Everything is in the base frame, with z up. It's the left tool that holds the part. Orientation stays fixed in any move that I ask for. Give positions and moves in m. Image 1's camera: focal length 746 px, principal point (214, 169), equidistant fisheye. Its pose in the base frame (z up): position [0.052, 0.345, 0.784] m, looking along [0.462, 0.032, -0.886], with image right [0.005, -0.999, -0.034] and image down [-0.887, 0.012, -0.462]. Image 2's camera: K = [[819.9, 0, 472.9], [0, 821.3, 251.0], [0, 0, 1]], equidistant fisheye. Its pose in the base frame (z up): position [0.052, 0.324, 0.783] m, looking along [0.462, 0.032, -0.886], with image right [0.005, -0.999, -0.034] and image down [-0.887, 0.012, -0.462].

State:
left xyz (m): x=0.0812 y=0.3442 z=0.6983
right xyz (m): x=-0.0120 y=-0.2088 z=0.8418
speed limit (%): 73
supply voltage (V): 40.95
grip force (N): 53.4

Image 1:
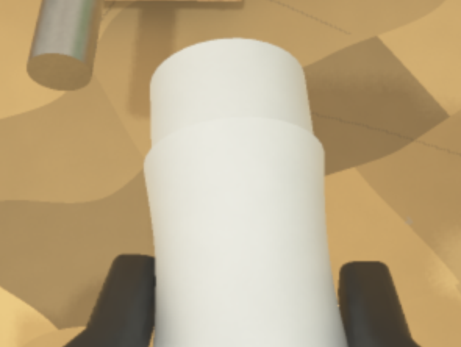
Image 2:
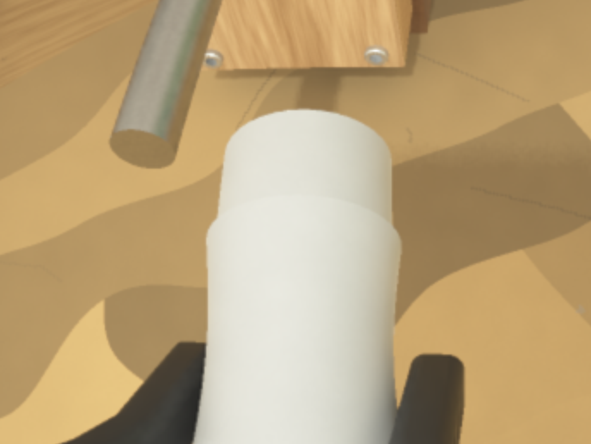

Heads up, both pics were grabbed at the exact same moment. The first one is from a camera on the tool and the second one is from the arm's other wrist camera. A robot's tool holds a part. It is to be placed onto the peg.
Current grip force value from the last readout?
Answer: 53.4 N

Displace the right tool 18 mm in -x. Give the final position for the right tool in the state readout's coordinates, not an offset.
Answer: x=-0.0300 y=-0.2088 z=0.8418
